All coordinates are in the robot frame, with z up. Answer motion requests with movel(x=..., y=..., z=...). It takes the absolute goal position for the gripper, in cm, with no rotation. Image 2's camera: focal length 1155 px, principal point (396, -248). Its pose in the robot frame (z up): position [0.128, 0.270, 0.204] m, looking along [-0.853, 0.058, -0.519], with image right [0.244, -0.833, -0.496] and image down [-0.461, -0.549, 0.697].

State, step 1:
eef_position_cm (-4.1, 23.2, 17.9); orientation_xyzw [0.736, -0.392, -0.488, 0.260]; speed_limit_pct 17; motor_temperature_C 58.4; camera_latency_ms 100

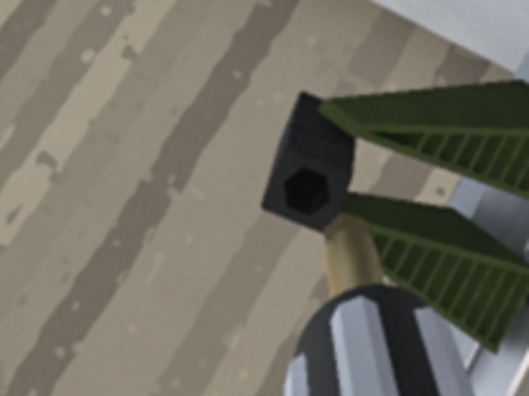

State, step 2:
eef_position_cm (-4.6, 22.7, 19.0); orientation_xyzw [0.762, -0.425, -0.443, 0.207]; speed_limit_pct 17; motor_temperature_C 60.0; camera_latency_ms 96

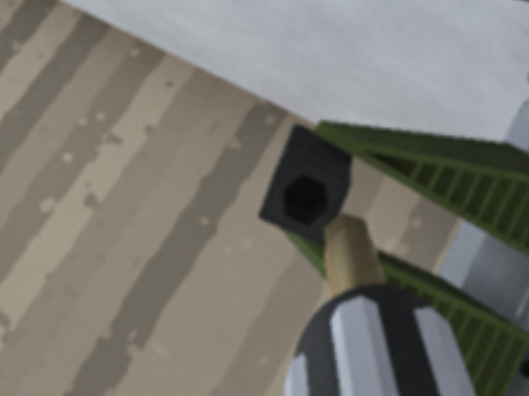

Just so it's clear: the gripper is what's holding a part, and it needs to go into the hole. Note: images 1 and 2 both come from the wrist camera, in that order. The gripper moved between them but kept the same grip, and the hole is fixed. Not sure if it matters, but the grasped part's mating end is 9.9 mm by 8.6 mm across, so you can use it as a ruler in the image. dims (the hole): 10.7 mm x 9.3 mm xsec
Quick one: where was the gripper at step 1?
(-4.1, 23.2, 17.9)
